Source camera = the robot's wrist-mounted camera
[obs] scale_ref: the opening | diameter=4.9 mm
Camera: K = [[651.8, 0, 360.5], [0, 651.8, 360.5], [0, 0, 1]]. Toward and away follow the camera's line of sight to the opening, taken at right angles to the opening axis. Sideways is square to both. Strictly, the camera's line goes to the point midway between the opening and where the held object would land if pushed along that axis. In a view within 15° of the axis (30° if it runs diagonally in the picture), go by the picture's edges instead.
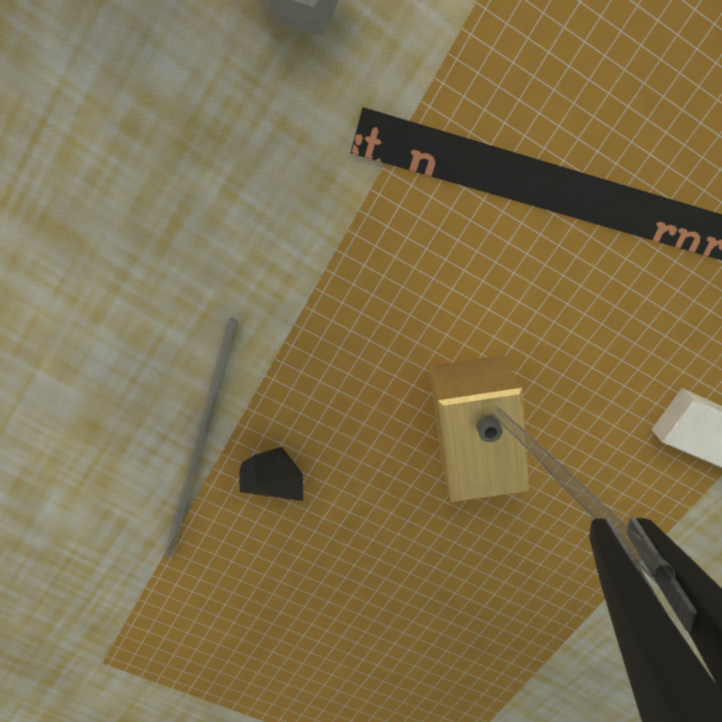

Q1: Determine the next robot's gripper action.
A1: Swing the grasped tube's rear end 7° left and 13° farther from the camera, pivoting on its leading end. Move the grasped tube 4.6 mm left and 9.0 mm farther from the camera. Then slide it straight in.
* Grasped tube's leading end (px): [495, 409]
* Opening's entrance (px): [490, 432]
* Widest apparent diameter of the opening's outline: 13 px
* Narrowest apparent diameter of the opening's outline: 11 px
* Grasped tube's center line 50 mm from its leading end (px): [536, 450]
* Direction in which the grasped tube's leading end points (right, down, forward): [-0.04, -0.16, 0.99]
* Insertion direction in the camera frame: [-0.02, -0.41, 0.91]
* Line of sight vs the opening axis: 33°

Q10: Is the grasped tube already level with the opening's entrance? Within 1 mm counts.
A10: Yes
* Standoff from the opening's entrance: 0.7 mm
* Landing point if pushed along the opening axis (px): [494, 409]
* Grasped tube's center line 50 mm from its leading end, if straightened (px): [530, 491]
